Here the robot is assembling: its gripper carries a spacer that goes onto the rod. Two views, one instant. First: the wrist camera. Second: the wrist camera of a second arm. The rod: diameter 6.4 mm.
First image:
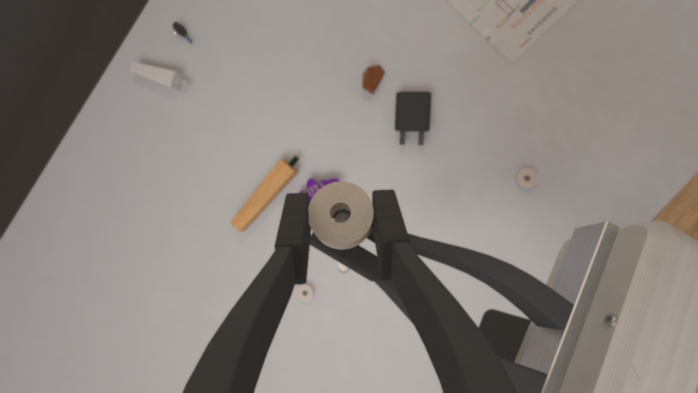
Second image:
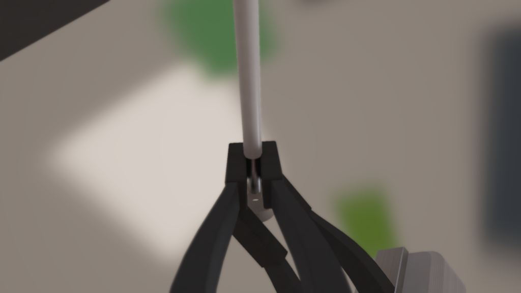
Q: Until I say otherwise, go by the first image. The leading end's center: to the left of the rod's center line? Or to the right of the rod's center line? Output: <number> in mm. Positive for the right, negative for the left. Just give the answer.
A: -0.2
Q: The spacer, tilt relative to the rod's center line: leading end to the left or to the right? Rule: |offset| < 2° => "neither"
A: Right
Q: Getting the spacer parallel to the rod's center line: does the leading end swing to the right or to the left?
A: Left
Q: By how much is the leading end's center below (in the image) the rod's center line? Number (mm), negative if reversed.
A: 0.0
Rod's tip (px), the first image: (343, 221)
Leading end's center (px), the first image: (342, 218)
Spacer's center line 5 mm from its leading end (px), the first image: (341, 214)
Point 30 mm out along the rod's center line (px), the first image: (342, 196)
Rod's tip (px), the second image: (254, 189)
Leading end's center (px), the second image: (255, 194)
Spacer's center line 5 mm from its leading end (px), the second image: (255, 201)
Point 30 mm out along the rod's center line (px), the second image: (256, 229)
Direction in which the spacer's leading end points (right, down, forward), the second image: [-0.05, -0.76, -0.65]
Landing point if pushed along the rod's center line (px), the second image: (254, 188)
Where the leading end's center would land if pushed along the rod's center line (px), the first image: (342, 221)
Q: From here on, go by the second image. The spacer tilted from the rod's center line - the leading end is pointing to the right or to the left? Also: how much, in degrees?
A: 2° left
